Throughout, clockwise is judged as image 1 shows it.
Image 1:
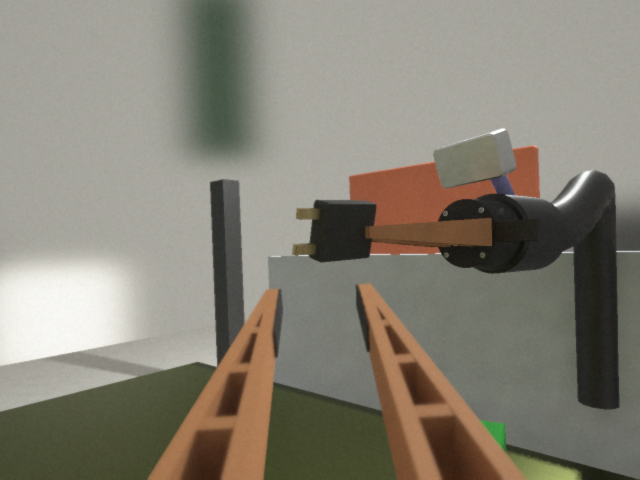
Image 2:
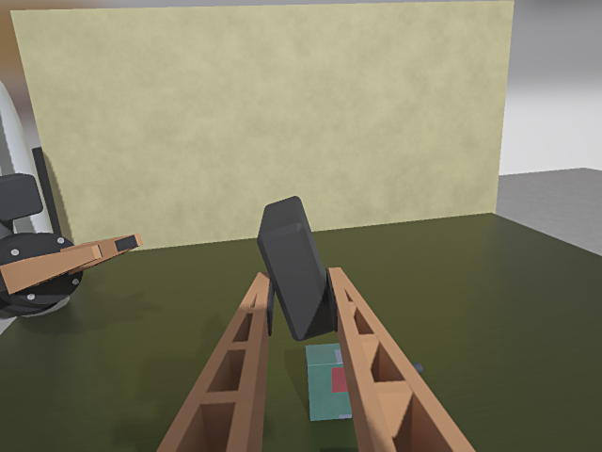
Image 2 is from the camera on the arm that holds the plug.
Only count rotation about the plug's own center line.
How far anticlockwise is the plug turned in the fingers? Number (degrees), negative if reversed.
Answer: -15
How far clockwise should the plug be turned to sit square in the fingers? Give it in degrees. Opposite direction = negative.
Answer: -15
